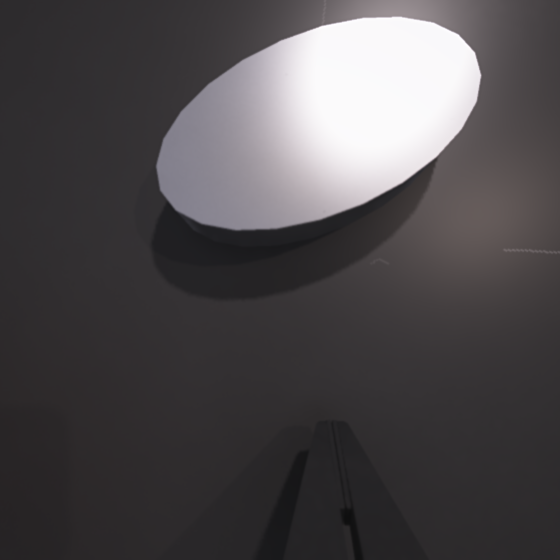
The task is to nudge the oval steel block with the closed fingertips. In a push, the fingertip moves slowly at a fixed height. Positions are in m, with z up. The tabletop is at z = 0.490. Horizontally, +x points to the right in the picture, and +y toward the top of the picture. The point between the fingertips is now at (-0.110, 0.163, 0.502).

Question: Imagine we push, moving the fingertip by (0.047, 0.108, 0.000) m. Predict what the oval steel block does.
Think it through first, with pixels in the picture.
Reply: The push goes from (330, 427) to (480, 57).
In the picture, it goes mostly up.
The center of mass is at (317, 138).
The push's line passes right of the center of mass.
Pushing up, right of the center of mass, turns it counterclockwise.
Answer: It slides, and turns counterclockwise by about 10° (seen from above).

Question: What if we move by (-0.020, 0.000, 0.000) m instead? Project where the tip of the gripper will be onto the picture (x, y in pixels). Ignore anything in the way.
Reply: (255, 427)

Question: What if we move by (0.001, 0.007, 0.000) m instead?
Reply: (332, 399)
